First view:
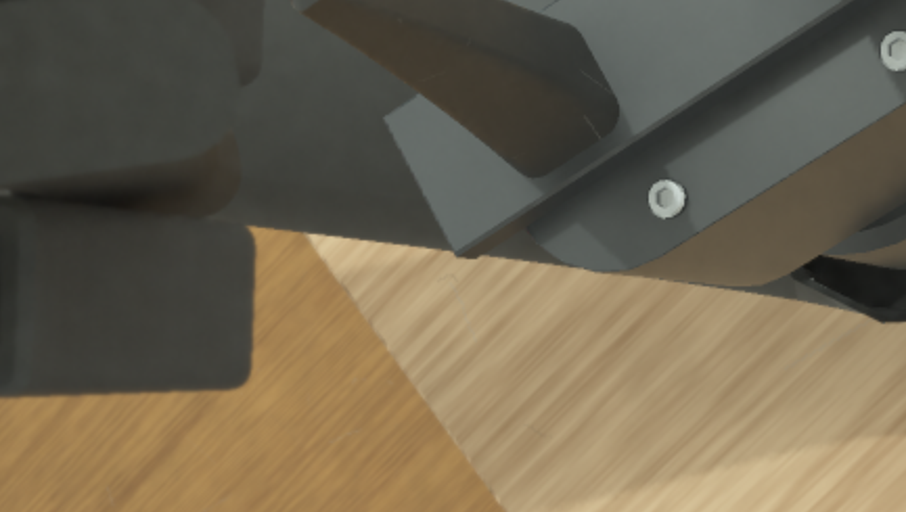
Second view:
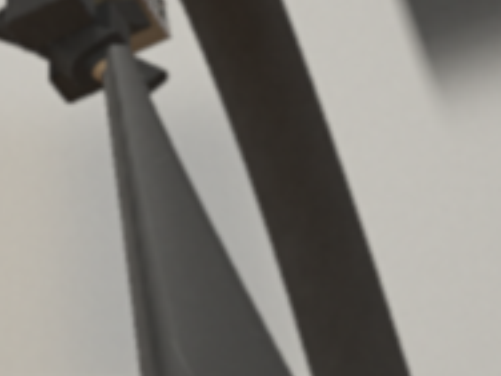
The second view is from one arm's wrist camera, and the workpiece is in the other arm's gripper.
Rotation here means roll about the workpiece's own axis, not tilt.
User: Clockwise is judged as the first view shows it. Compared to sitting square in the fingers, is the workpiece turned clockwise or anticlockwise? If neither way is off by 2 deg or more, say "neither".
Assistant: anticlockwise
